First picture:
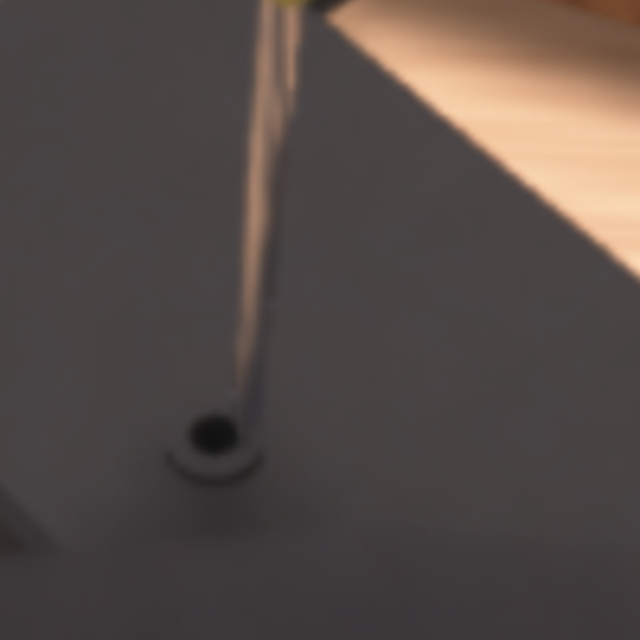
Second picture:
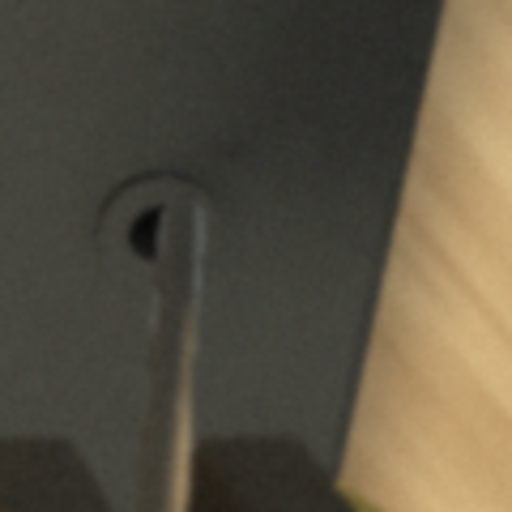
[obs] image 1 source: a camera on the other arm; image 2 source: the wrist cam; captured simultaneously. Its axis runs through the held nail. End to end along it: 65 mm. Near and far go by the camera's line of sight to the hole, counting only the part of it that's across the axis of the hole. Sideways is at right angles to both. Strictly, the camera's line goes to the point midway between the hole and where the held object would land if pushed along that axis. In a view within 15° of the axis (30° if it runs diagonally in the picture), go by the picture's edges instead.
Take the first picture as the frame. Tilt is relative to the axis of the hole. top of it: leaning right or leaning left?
right
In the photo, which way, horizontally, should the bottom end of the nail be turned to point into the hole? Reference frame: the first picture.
Right
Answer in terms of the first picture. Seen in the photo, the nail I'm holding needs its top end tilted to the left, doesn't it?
Yes
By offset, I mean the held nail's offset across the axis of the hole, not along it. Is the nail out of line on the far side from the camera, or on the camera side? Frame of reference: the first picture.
On the camera side, 3.6 mm.
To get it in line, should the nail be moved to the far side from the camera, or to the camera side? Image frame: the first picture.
To the far side from the camera, 3.6 mm.
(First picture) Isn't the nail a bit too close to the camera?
Yes
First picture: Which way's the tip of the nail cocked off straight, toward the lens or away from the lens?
Toward
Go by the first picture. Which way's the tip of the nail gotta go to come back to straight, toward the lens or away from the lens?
Away
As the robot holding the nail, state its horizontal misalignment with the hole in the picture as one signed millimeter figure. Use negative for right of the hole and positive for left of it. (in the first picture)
-2.4 mm
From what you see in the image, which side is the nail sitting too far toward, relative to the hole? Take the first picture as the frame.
The right
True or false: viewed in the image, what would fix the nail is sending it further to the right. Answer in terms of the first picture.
False
